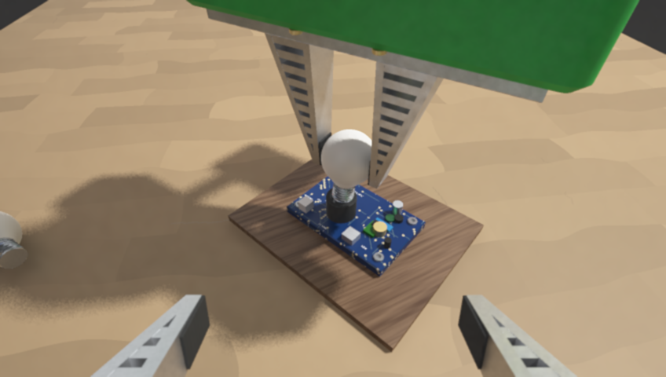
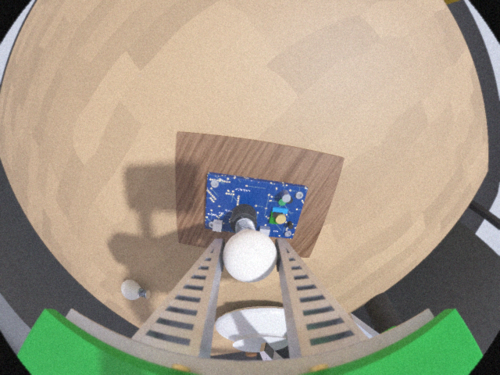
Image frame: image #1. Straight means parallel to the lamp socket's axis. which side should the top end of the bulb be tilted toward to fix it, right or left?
left
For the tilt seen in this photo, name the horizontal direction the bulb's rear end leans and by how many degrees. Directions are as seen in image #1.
Right, 6°
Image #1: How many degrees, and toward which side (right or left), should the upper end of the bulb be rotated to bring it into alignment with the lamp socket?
6° to the left
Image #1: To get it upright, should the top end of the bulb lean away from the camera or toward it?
away
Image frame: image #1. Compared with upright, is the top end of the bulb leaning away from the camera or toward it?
toward
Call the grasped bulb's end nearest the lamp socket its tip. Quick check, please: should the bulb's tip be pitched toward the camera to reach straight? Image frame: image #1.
Yes
